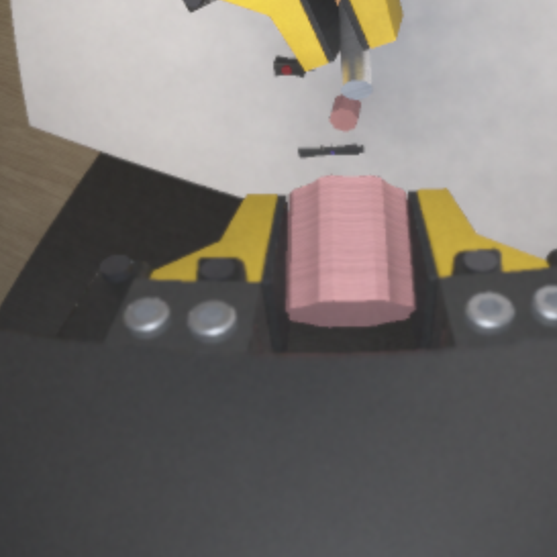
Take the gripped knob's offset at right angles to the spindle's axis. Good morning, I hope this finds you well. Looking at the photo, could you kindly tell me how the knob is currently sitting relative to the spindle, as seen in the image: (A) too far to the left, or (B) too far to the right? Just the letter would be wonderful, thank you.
A
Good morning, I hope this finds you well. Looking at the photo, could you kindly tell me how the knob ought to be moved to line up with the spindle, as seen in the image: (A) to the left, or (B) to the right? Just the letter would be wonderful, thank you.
B
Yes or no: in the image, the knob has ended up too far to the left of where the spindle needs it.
Yes
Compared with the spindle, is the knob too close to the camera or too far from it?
Too far
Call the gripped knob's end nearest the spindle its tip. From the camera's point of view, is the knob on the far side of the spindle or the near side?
The far side
